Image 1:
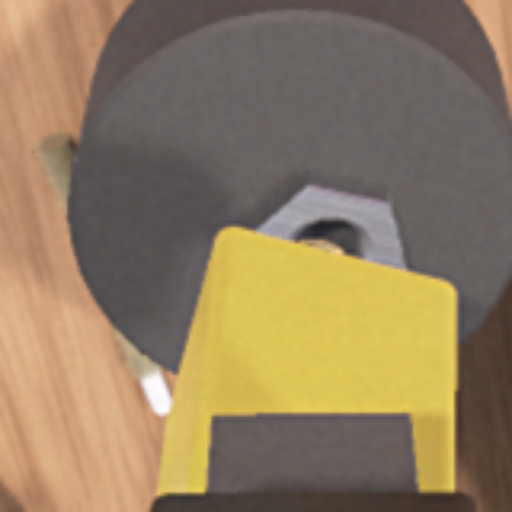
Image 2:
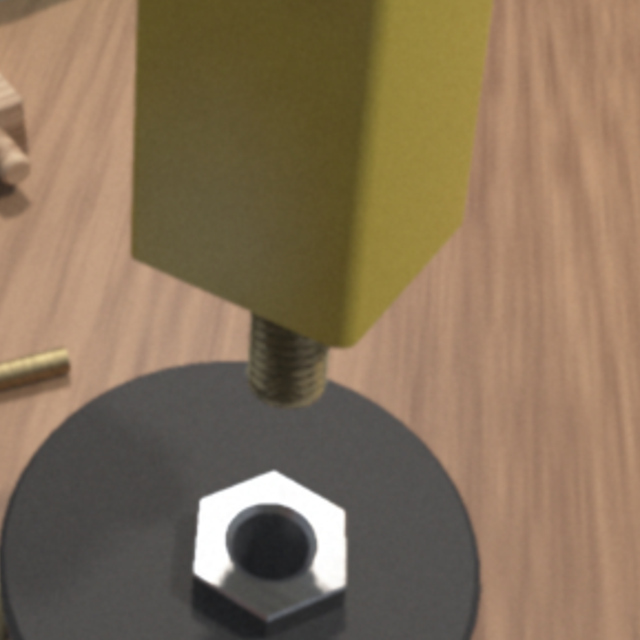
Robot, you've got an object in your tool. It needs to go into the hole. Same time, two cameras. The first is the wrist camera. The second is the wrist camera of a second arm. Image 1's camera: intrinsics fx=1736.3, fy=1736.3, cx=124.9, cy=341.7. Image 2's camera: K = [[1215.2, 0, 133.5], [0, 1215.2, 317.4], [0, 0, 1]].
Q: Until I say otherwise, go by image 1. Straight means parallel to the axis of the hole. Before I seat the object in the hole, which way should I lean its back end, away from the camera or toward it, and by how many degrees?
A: Away from the camera, by 6 degrees.
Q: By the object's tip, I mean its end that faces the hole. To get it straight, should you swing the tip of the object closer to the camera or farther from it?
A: closer
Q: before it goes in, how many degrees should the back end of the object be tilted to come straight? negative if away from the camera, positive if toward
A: -6°
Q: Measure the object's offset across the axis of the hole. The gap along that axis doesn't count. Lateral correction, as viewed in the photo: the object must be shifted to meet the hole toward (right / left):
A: Right
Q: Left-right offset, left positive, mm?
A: 2.1 mm
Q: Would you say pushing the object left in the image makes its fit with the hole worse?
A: Yes
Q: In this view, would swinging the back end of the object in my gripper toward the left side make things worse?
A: Yes
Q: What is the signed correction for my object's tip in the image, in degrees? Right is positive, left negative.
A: -2°
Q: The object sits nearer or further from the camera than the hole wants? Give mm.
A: Nearer, 10.2 mm.
